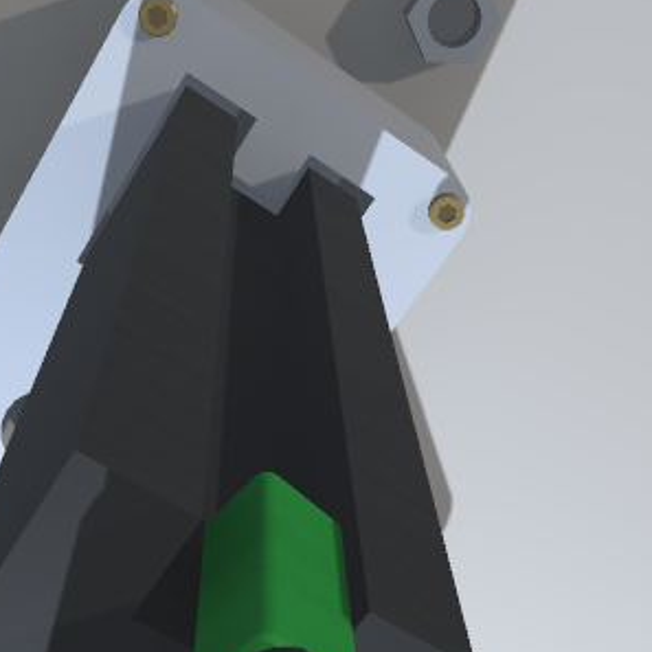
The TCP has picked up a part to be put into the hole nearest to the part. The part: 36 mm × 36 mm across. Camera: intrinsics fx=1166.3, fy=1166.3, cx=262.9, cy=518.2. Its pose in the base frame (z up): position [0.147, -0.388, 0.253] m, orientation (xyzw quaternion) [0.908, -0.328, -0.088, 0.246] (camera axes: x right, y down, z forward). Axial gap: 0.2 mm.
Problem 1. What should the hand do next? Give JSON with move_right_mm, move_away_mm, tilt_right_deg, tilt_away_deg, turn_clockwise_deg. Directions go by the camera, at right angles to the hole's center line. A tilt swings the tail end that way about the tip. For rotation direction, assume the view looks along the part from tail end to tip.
{"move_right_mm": 0.8, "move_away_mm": 0.5, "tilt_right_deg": 0, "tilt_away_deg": 0, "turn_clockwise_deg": 0}
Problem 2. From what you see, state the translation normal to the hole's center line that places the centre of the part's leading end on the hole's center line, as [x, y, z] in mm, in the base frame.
[0.2, -0.9, 0.0]
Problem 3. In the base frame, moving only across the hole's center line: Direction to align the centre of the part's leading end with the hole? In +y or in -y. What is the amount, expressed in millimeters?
-y, 0.9 mm
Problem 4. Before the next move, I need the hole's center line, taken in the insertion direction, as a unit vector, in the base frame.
[0.00, 0.00, -1.00]
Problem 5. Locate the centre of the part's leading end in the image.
(219, 227)
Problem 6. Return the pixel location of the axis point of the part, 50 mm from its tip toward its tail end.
(209, 326)
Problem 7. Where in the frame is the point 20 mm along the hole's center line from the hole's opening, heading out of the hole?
(220, 264)
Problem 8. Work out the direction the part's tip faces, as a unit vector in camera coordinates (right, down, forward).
[0.00, -0.51, 0.86]
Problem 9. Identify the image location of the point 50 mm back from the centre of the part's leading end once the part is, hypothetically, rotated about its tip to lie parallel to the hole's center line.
(209, 326)
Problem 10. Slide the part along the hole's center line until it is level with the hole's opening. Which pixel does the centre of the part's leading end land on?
(220, 227)
